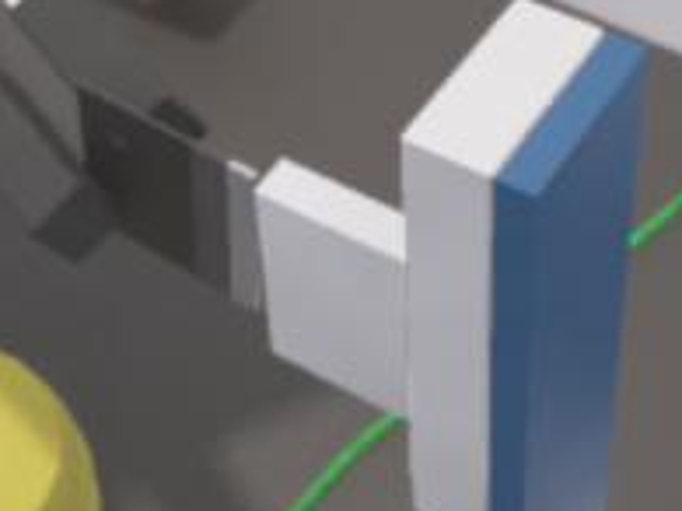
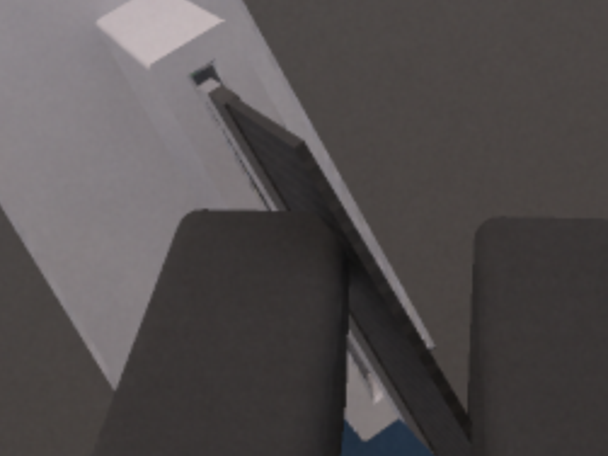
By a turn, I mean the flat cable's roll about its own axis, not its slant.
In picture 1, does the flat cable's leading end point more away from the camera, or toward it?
Toward

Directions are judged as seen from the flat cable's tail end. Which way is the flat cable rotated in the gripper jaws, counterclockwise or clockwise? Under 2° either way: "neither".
Counterclockwise

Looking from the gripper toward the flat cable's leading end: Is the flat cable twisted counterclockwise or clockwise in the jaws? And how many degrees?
Counterclockwise, 33°
